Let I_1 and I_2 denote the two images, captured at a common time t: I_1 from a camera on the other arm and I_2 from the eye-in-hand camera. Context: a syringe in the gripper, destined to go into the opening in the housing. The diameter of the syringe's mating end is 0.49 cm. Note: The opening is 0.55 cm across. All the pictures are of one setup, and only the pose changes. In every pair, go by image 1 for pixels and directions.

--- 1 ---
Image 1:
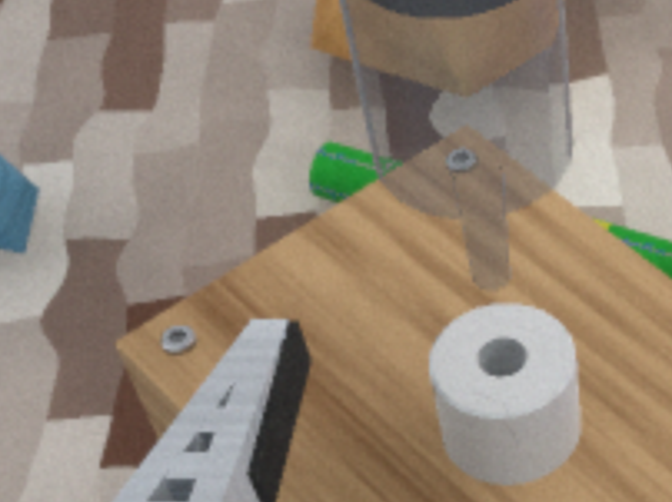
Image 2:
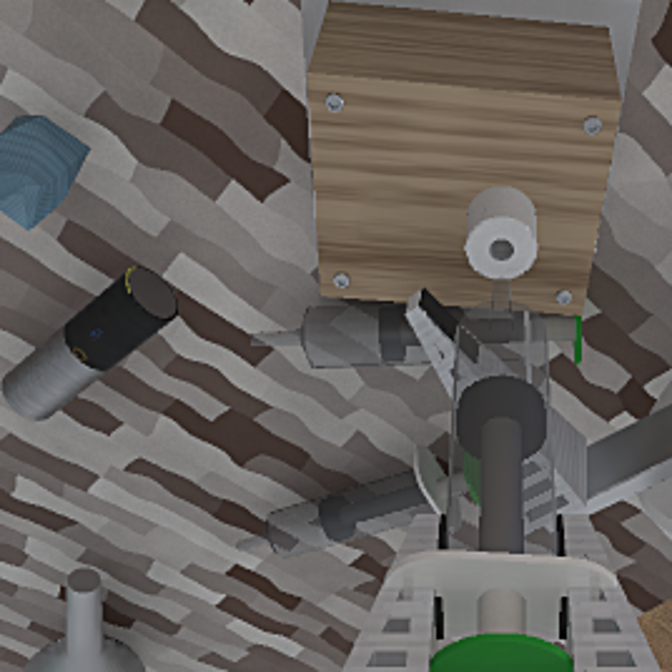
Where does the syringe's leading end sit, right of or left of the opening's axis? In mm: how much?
0.0 mm
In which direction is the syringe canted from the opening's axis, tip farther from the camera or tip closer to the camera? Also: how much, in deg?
0.0°
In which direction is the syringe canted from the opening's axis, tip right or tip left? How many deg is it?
0.0°
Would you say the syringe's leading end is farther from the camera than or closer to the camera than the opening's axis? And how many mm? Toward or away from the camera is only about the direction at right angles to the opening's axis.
0.0 mm
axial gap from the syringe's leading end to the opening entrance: 13.3 mm

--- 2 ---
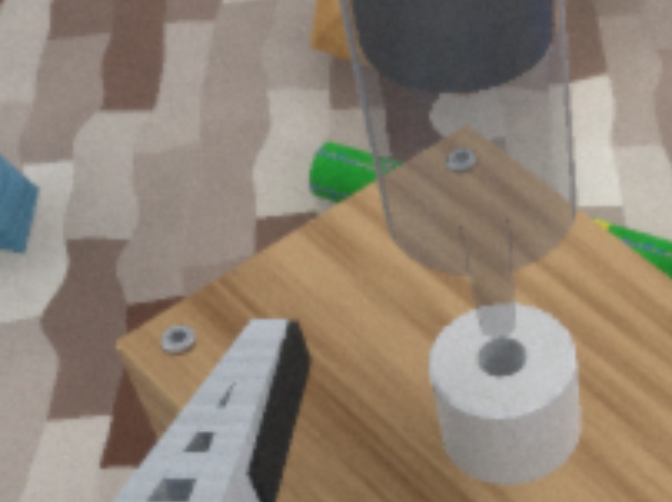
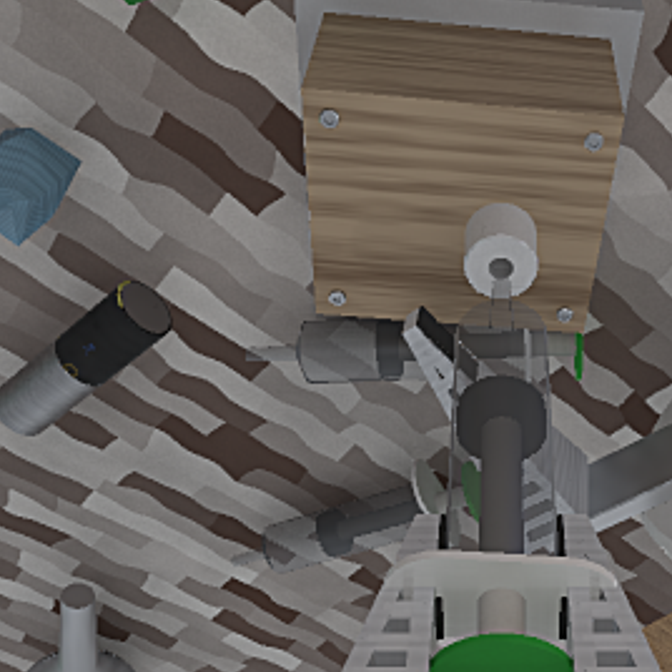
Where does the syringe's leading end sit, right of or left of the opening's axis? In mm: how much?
0.0 mm
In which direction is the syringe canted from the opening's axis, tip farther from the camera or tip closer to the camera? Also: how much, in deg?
farther, 0.1°
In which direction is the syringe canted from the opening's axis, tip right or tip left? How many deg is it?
right, 0.1°
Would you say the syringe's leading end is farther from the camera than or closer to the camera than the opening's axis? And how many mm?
closer, 0.1 mm
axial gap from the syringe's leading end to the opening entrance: 5.8 mm

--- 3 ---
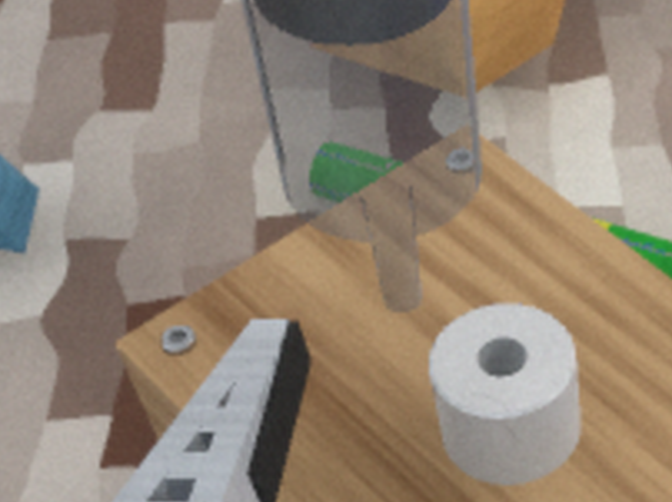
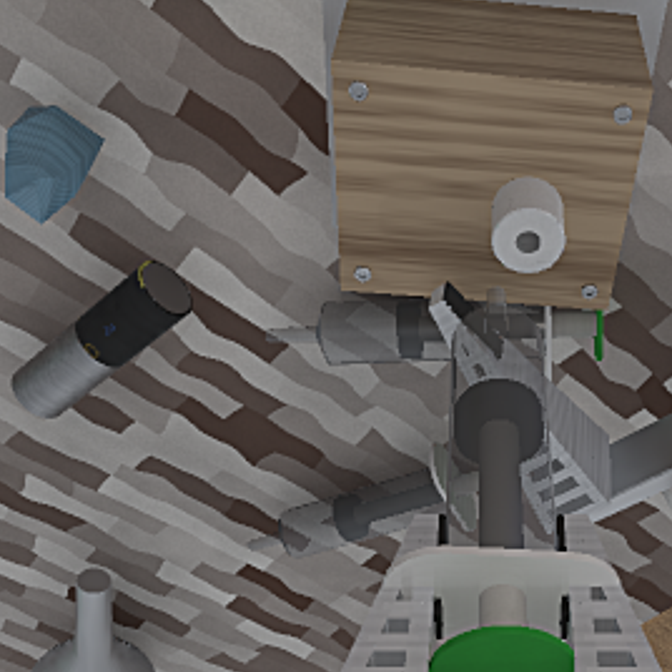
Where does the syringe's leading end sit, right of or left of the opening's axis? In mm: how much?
left, 9.3 mm
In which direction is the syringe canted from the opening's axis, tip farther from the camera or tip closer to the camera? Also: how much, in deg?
closer, 0.5°
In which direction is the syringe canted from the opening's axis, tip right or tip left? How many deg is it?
left, 2.1°
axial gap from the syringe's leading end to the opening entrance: 10.1 mm
